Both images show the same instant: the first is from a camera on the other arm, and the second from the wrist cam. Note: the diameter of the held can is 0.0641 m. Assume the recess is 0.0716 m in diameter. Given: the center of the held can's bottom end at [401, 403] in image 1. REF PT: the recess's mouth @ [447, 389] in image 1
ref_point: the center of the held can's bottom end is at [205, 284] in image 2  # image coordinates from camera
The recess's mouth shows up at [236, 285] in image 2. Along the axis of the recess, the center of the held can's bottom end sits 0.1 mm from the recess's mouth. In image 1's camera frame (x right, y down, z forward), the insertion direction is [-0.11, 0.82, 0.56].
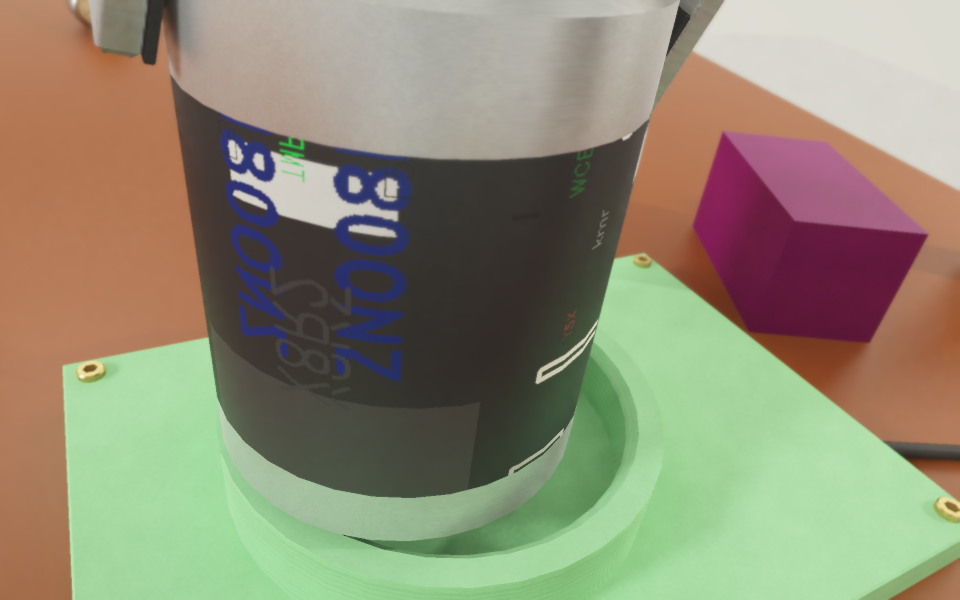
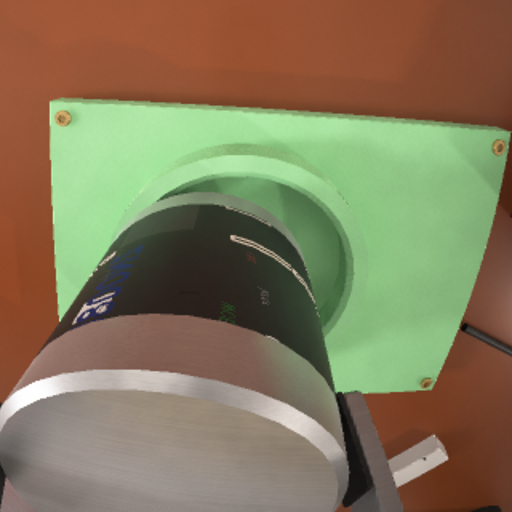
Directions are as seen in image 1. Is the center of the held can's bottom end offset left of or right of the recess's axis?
left
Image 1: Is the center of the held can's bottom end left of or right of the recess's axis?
left
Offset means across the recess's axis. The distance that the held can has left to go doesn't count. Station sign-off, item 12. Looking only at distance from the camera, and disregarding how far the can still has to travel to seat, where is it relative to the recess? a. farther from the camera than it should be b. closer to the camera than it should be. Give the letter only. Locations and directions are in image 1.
b
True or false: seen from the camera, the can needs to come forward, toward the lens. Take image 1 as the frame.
False
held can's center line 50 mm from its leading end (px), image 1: [415, 156]
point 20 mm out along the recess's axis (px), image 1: [456, 307]
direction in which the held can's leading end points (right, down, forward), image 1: [-0.11, 0.82, 0.56]
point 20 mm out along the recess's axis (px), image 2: [234, 322]
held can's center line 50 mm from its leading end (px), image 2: [184, 395]
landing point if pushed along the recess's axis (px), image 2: [205, 284]
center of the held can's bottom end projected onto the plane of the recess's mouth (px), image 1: [401, 403]
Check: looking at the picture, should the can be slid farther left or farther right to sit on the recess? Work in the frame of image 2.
Farther right
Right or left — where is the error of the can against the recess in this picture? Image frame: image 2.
Left
